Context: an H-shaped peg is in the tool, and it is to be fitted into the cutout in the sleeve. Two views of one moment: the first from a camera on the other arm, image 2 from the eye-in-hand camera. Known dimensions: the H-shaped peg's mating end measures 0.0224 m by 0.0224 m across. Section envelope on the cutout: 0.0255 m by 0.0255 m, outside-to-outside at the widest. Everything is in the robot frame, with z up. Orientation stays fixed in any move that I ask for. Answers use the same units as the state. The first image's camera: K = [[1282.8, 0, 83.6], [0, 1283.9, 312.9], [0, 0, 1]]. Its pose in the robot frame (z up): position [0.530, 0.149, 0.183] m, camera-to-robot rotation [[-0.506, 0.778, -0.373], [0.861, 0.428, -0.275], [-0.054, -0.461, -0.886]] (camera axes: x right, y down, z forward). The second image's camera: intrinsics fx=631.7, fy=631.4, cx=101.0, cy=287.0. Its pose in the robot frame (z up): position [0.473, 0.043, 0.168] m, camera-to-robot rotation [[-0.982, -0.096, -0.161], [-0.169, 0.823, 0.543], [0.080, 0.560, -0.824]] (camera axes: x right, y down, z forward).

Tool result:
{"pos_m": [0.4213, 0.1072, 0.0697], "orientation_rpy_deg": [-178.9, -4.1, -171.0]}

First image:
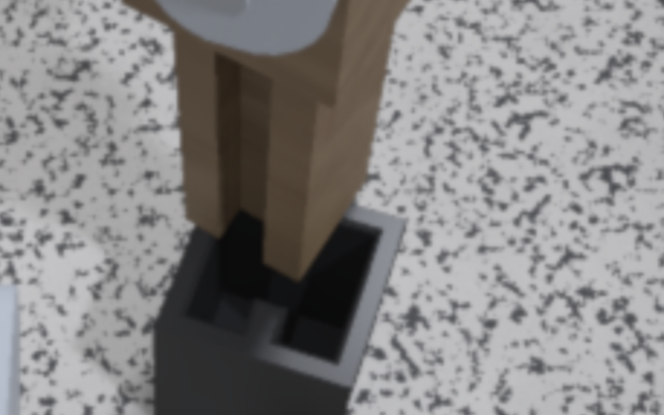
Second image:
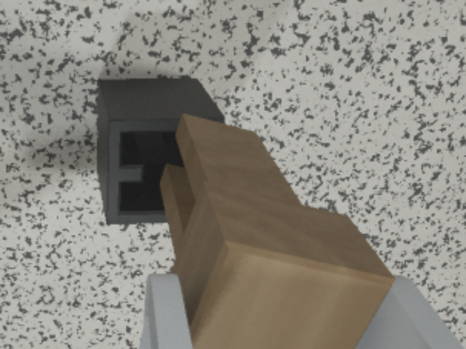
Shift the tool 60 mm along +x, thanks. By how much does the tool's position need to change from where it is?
[0.0600, 0.0000, 0.0000]

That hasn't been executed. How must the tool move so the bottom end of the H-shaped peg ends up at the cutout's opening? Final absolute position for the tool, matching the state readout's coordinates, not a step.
[0.4327, 0.1143, 0.0686]
